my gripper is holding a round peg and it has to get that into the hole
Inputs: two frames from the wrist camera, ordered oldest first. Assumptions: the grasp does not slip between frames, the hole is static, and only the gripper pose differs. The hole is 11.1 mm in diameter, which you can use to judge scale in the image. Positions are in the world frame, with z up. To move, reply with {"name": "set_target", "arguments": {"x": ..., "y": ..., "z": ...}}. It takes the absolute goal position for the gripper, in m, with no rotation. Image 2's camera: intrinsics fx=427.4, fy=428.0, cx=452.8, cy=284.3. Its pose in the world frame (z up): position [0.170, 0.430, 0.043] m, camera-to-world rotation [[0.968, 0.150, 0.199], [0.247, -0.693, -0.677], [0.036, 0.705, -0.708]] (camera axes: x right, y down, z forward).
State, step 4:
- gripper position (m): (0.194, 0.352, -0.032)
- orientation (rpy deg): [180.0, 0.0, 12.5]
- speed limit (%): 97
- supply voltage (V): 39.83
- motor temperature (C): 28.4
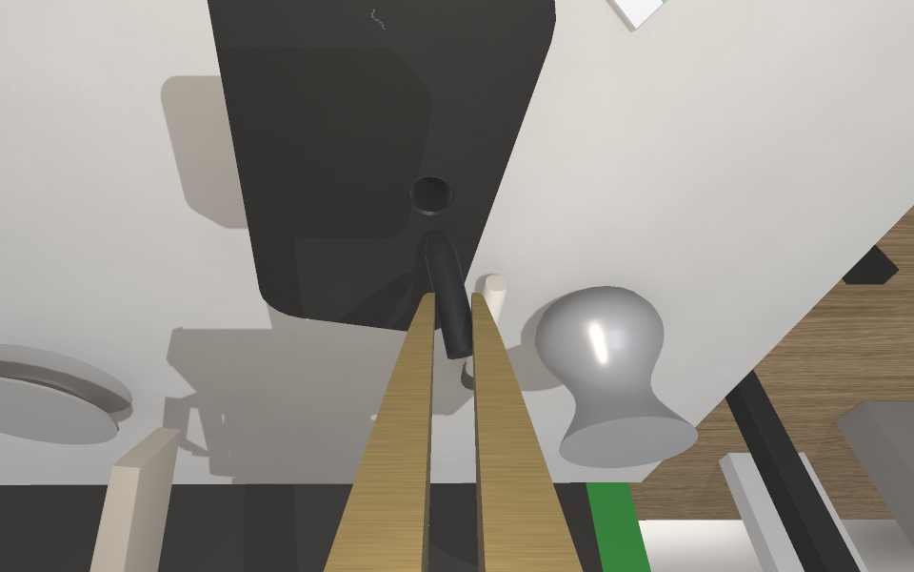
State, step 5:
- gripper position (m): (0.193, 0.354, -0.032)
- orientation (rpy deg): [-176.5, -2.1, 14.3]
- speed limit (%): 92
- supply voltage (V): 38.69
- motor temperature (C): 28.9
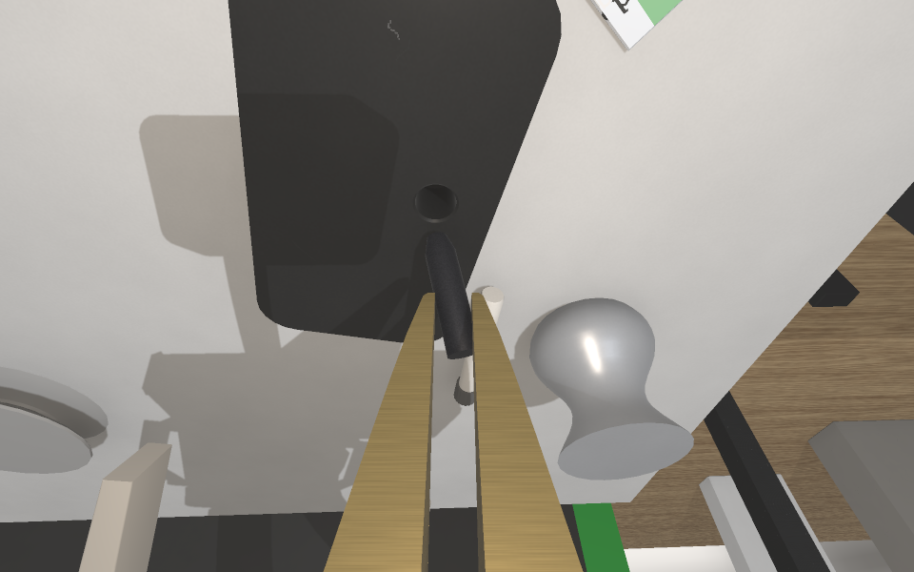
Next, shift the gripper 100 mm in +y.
{"name": "set_target", "arguments": {"x": 0.193, "y": 0.454, "z": -0.032}}
